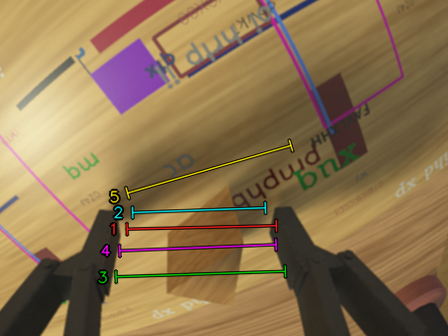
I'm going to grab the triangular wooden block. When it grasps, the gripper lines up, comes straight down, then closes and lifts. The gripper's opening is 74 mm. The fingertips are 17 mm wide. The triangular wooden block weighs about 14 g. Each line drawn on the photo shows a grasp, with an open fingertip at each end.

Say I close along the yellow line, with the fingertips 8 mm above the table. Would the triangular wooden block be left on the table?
Yes
